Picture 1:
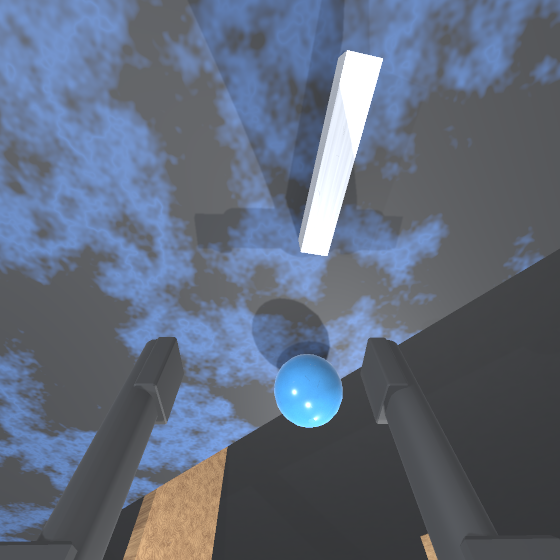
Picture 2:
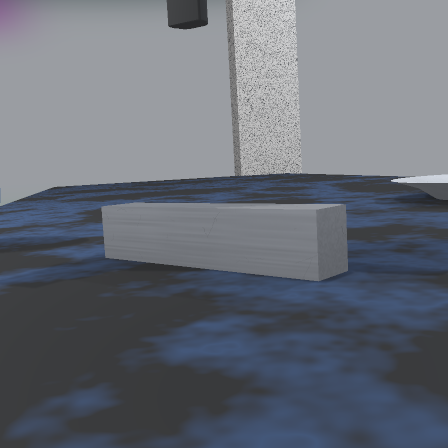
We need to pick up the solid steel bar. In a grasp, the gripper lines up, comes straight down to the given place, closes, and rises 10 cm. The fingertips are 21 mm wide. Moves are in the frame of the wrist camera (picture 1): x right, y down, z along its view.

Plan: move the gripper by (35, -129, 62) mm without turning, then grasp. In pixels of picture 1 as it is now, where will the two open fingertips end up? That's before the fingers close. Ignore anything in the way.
(263, 143) and (388, 146)

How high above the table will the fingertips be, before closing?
12 mm

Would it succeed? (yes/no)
yes

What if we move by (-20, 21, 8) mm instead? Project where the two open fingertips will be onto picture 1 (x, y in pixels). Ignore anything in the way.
(146, 394) and (319, 394)

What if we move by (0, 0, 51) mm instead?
(208, 335) and (340, 335)
